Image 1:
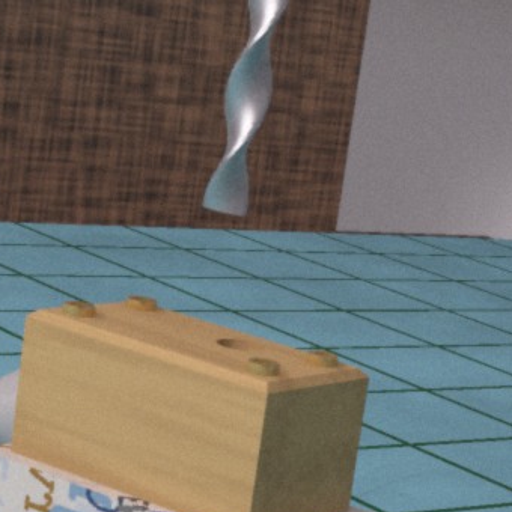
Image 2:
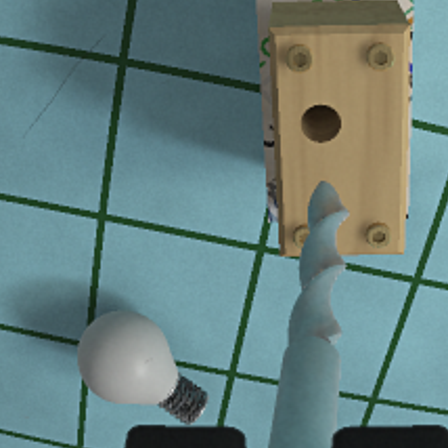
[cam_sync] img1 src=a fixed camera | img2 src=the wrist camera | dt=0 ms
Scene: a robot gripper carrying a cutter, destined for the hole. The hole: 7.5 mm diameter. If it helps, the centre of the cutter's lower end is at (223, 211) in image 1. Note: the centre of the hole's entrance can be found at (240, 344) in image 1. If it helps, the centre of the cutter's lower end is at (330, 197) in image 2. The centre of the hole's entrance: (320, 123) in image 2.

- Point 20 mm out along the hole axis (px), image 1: (258, 216)
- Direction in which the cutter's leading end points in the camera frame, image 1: [-0.23, 0.95, 0.19]
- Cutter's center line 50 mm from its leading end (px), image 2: (309, 381)
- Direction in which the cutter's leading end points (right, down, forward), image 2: [0.09, -0.49, 0.87]
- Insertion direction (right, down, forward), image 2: [0.02, -0.51, 0.86]
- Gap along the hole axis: 0.020 m
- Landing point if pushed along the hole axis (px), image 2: (327, 152)
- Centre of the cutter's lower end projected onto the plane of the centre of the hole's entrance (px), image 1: (206, 336)

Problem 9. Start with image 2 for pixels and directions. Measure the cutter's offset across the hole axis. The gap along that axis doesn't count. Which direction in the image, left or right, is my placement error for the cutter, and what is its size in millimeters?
Right, 1 mm

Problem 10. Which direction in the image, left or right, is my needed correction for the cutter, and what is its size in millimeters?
Left, 1 mm

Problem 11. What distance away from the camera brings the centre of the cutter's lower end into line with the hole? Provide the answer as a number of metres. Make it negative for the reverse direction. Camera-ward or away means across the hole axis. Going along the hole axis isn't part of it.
-0.006

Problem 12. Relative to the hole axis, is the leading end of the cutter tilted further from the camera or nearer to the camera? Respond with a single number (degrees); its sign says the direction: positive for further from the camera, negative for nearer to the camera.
2

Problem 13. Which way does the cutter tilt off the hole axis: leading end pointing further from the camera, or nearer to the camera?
Further

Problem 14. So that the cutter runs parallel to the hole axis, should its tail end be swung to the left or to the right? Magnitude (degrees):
Right, 4 degrees

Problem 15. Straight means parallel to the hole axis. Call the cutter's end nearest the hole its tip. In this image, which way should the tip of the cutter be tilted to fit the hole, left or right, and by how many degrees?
Left, 4 degrees

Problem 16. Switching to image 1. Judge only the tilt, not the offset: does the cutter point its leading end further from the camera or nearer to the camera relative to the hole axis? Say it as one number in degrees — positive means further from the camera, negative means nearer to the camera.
-2

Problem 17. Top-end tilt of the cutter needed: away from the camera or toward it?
The top end needs tilting 2° toward the camera.

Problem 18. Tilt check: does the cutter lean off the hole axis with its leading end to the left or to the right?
Left

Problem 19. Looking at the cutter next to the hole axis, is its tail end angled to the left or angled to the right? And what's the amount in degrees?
Right, 4 degrees
